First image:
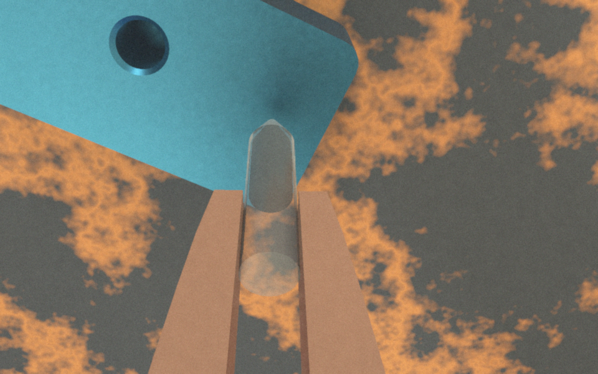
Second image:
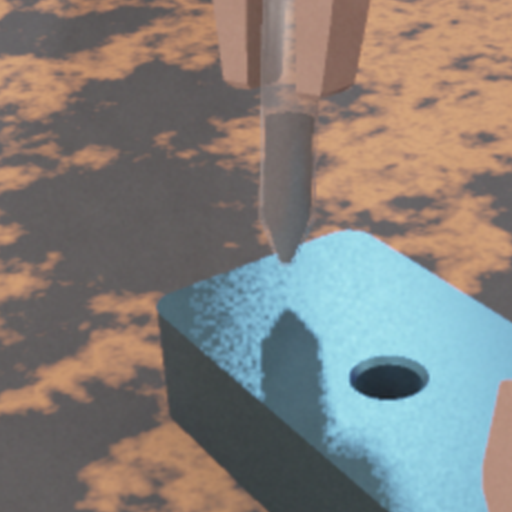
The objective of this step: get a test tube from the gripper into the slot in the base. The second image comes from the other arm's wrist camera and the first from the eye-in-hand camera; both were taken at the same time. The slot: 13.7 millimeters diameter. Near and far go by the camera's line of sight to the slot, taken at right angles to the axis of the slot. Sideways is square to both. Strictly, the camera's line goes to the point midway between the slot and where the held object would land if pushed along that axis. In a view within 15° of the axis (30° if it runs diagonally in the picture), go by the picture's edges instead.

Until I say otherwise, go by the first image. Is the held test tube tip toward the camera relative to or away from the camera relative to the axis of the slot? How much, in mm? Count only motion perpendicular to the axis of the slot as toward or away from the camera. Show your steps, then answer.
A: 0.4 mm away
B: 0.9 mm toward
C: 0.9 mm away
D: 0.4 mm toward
The first image: tip at (271, 123), slot at (139, 46)
The second image: tip at (286, 265), slot at (388, 377)
Let g be the gap along the axis, d the offset away from the first image's camera, and s the offset to the right in the first image
s ≈ 41.6 mm
In the first image it looks -12.0 mm out along the axis: 0.33 g + 0.87 d - 0.36 s = -12.0
In the second image it looks 25.3 mm out along the axis: 0.83 g + 0.31 d + 0.47 s = 25.3
Solving: g = 6.6 mm, d = 0.9 mm
So: C
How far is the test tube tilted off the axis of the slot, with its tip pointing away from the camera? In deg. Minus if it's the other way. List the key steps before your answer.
Tip at (271, 123)
50 mm back along its center line: (270, 242)
If it were straight, that would be at (263, 209)
The difference has a component of 29.9 px away from the camera
At about 4.31 px/mm, that's 29.9 / 4.31 = 6.9 mm
Its back end leans asin(6.9 / 50) = 8° that way, so its tip points toward the camera
So: -8
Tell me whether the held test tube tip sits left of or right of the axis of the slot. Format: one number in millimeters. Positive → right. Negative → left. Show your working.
Tip at (271, 123), slot at (139, 46)
Gap along the axis ≈ 6.8 mm
Pushed straight in, it lands at (272, 115)
Its miss has a component of 150.4 px right
Scale that way ≈ 3.62 px/mm
Offset = 150.4 / 3.62 = 41.5 mm
So: 41.5
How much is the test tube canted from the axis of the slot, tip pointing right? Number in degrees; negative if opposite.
-6
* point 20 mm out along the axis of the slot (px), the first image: (119, 64)
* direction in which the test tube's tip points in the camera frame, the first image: [-0.03, -0.59, 0.81]
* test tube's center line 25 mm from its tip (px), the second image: (288, 156)
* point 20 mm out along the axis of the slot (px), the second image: (387, 292)
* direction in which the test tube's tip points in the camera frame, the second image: [0.00, 0.91, 0.42]
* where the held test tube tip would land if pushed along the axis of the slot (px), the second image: (287, 291)
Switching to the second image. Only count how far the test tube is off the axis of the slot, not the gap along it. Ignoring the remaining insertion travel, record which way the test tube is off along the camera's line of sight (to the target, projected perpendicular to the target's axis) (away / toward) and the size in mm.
Away, 35.9 mm
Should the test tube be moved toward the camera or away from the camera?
toward the camera
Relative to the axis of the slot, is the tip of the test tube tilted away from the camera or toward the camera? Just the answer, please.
toward
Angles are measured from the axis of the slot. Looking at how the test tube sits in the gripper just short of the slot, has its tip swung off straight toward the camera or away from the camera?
Its tip has swung 9° toward the camera.
